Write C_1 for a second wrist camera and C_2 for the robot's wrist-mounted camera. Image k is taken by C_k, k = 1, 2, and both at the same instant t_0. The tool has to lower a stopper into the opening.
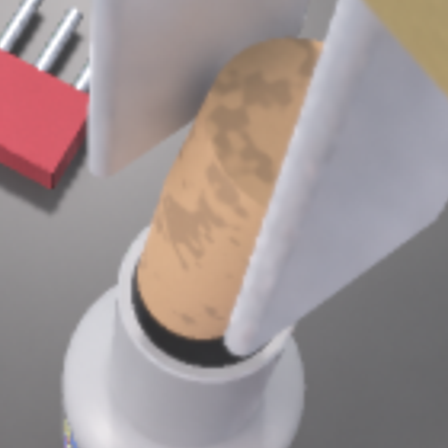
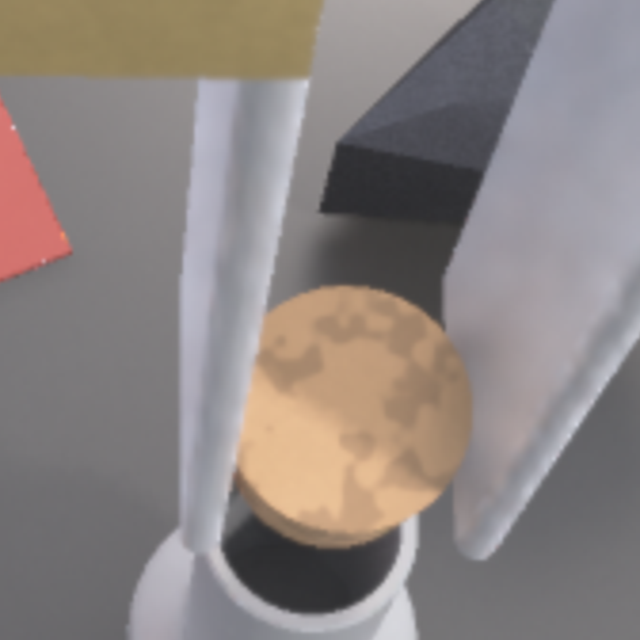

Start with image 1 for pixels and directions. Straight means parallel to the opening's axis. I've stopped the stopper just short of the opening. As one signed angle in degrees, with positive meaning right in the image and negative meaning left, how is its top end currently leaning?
9.1°
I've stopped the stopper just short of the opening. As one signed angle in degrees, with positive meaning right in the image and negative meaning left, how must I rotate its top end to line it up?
-9.1°
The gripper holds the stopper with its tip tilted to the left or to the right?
The tip is tilted to the left.
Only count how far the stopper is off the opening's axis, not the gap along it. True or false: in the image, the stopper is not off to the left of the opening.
False
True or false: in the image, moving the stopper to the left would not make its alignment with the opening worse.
False
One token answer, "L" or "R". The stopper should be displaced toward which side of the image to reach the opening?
R
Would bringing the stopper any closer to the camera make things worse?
Yes
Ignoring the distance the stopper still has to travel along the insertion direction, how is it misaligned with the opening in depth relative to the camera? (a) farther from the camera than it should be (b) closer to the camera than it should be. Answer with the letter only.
b
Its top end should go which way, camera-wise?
Toward the camera.
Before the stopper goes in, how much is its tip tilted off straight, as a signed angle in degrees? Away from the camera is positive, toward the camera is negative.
-7.2°
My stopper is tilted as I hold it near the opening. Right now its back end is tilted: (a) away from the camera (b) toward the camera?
a
